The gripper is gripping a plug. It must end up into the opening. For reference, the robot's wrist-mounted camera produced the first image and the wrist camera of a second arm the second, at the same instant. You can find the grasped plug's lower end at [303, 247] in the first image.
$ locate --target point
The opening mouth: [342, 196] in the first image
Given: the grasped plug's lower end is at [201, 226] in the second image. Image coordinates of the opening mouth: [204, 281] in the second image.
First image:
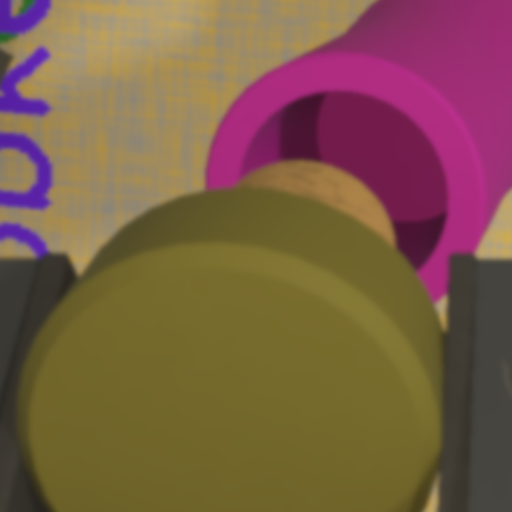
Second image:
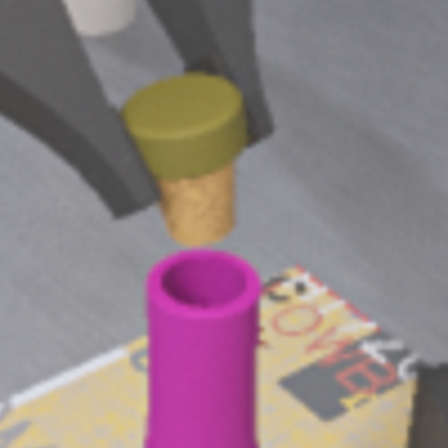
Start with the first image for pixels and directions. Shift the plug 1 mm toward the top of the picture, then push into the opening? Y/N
No. Tilt the plug's rear end 5° to the left and 8° toward the top of the picture, pivoting on its tip. Then make that move, and push it straight in.
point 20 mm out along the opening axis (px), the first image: [275, 262]
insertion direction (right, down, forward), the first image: [0.11, -0.21, 0.97]
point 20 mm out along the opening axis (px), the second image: [205, 198]
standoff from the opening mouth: 13 mm
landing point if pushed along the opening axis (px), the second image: [201, 280]
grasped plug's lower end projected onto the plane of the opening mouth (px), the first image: [344, 205]
